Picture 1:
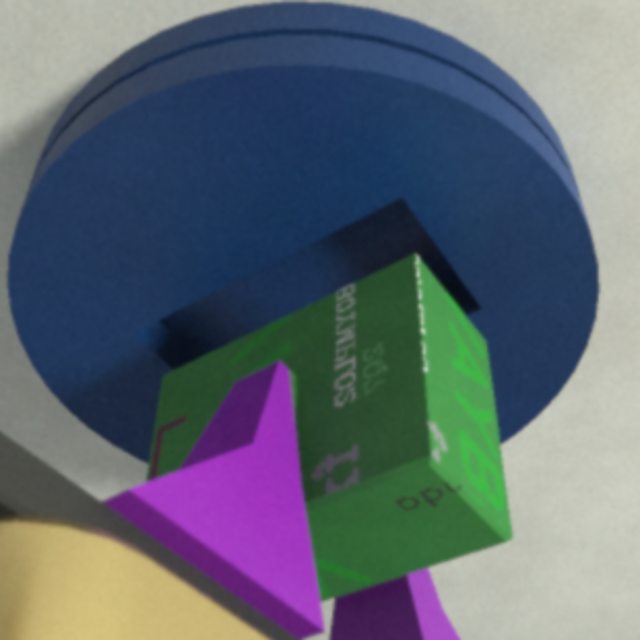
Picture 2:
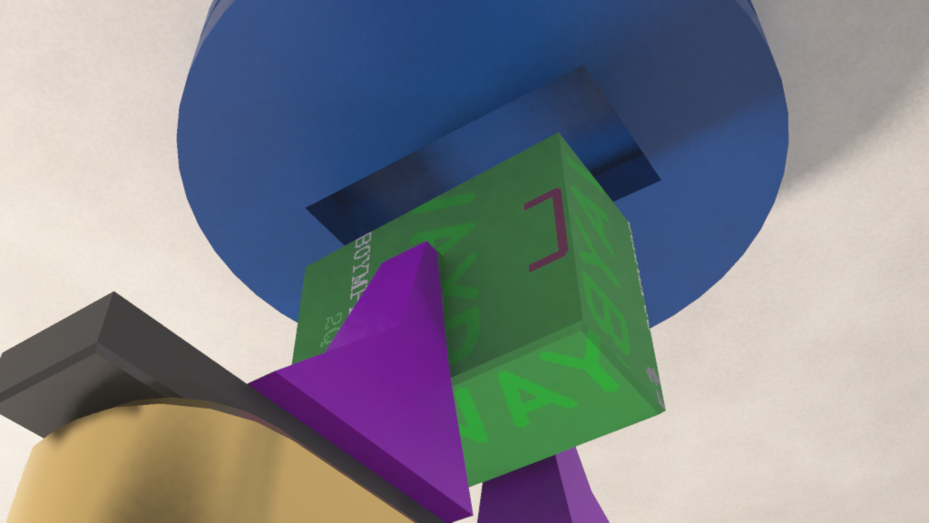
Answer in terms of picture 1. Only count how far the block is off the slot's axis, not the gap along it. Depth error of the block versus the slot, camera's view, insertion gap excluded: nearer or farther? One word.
nearer
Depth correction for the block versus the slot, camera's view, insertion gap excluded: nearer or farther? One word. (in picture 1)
farther
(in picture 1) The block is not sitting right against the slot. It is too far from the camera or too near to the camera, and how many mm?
Too near to the camera, by 1.6 mm.
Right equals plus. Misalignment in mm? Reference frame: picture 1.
2.6 mm
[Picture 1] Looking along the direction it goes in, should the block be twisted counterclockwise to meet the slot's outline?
No.
